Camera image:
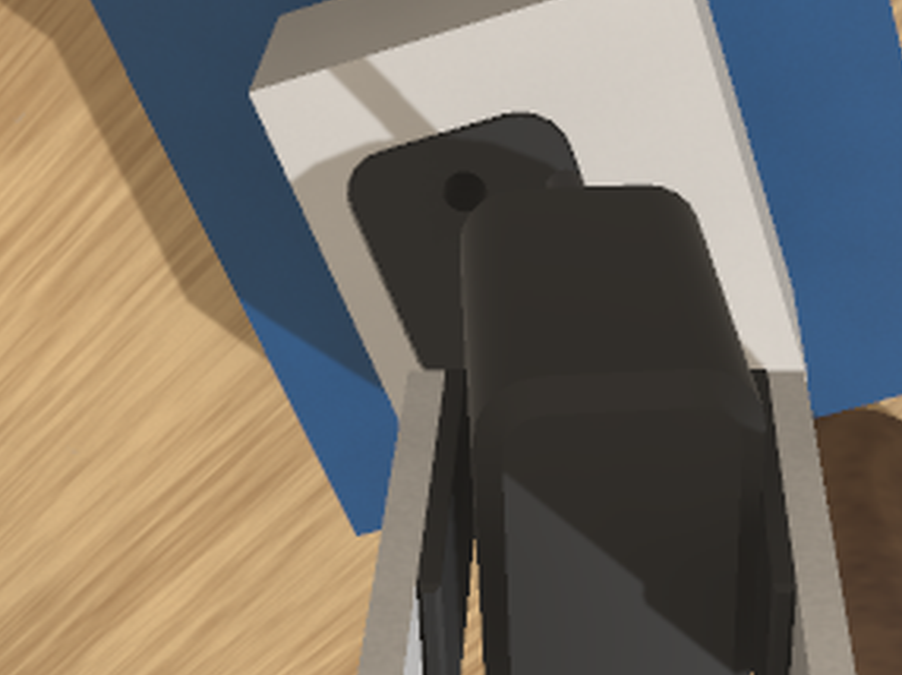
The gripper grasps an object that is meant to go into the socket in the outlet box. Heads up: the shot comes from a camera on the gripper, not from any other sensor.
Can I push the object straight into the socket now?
Not yet. Swing the object's back end 5 degrees left and 4 degrees away from the camera, pivoting on its tip. Roll it 18 degrees counterclockwise, as seen from its back end. Move the object 9 mm left and 8 mm away from the camera. Then slide it straight in.
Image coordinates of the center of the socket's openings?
(491, 258)
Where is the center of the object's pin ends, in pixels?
(566, 262)
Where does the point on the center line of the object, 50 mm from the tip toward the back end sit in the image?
(608, 493)
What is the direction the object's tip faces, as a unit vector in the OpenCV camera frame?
[-0.10, -0.52, 0.85]
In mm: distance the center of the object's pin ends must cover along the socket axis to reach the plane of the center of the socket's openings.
14 mm
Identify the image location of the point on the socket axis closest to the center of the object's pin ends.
(484, 316)
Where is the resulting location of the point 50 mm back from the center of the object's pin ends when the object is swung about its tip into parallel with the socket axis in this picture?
(556, 521)
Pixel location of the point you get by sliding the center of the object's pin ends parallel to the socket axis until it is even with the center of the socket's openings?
(568, 206)
